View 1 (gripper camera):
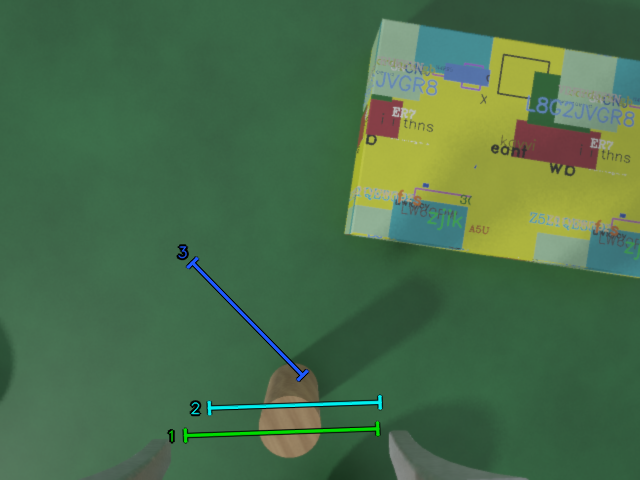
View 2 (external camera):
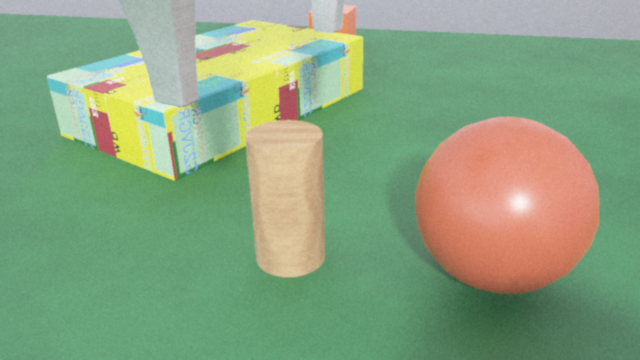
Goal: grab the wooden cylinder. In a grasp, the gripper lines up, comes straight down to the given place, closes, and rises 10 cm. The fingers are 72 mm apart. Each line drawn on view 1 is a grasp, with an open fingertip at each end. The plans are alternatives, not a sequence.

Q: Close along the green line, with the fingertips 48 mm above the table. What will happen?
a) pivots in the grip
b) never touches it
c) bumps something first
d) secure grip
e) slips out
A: b

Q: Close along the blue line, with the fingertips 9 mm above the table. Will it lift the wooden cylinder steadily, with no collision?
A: No.
